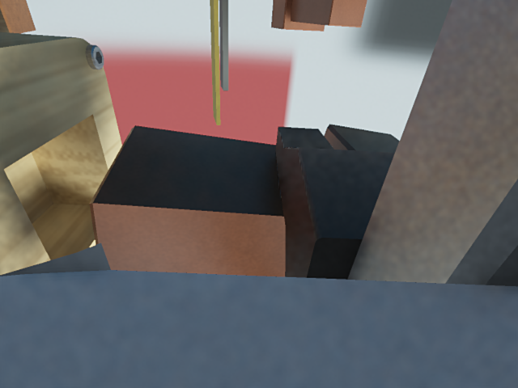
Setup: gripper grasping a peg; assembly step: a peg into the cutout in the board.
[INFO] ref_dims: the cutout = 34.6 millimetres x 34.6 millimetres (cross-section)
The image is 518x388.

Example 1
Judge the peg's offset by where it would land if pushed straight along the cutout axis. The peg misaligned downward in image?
Yes
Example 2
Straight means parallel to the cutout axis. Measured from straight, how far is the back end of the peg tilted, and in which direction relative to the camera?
13°, away from the camera
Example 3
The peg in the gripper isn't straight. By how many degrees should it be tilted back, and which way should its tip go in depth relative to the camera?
13°, tip away from the camera
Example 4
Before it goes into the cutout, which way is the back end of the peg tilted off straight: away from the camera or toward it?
The back end is tilted 13° away from the camera.
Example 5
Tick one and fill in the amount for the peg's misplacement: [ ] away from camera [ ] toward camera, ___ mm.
Toward camera, 9.6 mm
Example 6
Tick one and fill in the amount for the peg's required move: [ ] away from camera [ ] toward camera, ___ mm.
Away from camera, 9.6 mm
